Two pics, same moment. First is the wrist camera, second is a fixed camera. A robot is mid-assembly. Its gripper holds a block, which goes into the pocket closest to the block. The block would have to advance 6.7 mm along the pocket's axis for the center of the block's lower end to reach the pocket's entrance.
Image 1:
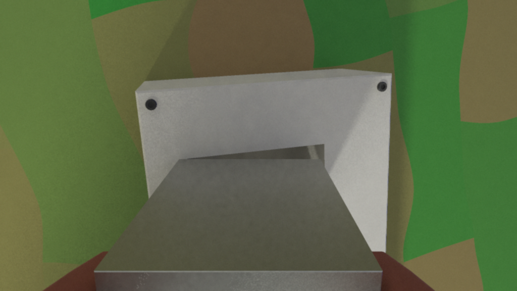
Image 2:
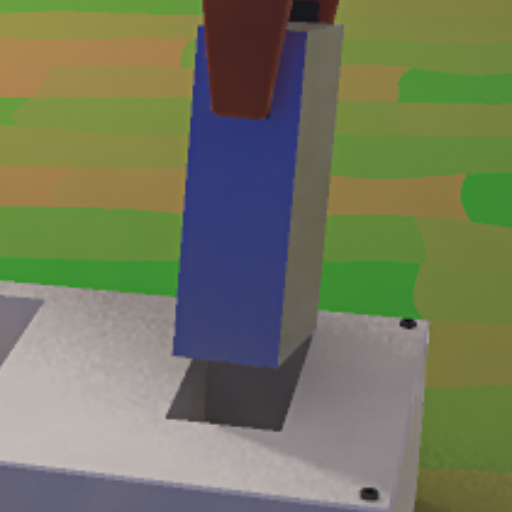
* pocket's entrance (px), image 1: (260,182)
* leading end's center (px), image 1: (249,188)
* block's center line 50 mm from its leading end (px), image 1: (245,249)
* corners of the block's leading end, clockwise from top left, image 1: (179,158), (320,158), (318,217), (182,217)
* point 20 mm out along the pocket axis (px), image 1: (271,198)
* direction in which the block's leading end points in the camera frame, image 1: [0.00, -0.23, 0.97]
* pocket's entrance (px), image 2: (242,374)
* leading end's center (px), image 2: (247,342)
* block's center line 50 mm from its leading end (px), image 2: (263,151)
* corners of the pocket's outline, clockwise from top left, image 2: (208,323), (313,334), (281,431), (164,418)
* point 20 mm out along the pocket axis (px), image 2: (245,303)
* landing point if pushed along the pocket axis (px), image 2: (246,365)
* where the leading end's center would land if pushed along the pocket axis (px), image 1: (246,183)
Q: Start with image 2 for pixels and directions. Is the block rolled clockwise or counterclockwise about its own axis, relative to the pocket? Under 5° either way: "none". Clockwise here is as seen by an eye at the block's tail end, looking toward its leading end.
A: none
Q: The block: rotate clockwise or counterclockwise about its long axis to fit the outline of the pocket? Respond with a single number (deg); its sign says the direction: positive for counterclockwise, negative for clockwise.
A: 3
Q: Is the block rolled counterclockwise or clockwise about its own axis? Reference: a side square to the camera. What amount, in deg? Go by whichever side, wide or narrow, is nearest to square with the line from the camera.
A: clockwise, 10°
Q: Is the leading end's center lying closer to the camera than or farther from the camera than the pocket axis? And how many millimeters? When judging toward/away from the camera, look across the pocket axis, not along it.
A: farther, 5.9 mm
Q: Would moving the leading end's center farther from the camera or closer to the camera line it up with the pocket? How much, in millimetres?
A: closer, 5.9 mm
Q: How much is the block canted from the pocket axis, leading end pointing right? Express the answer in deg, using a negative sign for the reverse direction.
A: -2
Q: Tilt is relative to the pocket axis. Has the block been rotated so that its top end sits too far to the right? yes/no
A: yes
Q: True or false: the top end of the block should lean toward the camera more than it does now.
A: True
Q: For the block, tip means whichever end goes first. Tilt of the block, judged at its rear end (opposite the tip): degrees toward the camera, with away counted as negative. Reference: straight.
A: -13°
